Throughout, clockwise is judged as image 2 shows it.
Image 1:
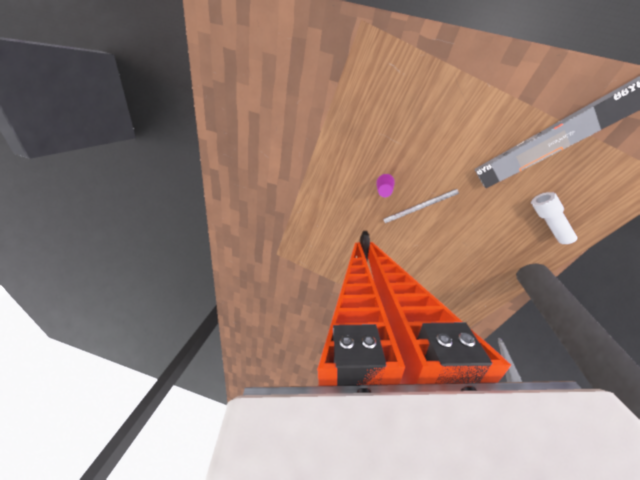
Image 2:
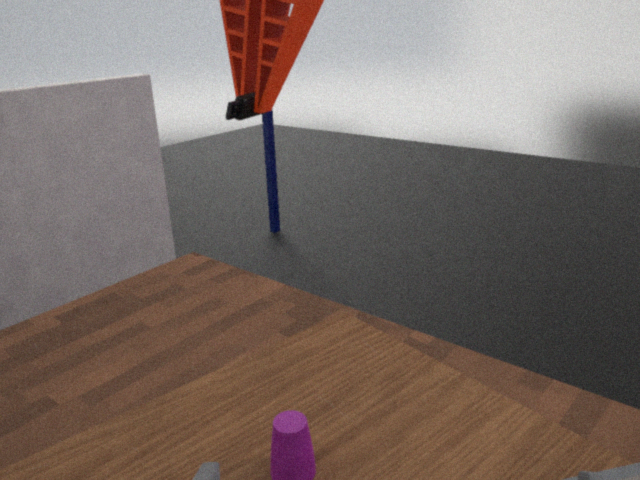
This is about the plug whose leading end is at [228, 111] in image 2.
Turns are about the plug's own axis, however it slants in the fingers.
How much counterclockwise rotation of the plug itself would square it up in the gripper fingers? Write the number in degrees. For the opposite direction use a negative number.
6
